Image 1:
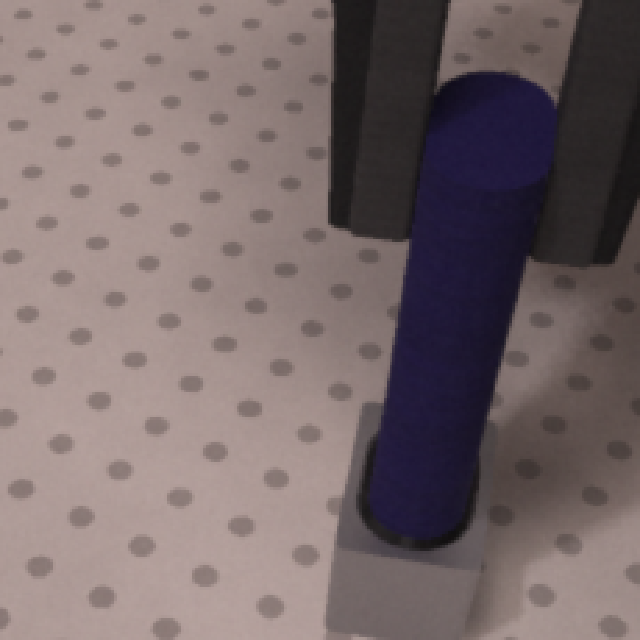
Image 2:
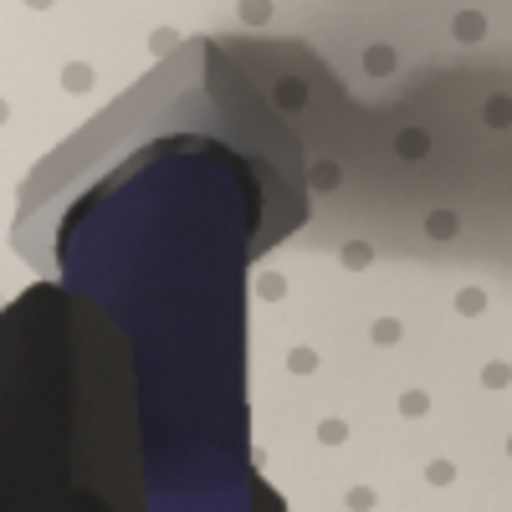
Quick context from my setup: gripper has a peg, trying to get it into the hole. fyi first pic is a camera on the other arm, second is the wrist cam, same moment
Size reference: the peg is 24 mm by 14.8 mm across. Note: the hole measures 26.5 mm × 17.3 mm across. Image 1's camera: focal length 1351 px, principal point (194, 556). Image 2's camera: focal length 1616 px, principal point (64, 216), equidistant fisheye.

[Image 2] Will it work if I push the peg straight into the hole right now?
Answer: Yes. It's lined up and straight, so push it straight in.
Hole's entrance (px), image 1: (419, 482)
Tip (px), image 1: (420, 479)
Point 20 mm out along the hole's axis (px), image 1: (437, 392)
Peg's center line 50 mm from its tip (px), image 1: (472, 222)
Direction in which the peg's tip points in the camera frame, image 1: [0.00, 0.61, 0.79]
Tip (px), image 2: (156, 232)
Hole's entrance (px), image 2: (157, 227)
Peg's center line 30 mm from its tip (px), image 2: (143, 348)
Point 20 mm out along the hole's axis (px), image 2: (149, 299)
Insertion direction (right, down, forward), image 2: [0.10, -0.40, 0.91]
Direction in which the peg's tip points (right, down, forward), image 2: [0.10, -0.39, 0.91]
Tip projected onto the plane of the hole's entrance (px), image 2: (156, 229)
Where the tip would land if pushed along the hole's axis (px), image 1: (419, 483)
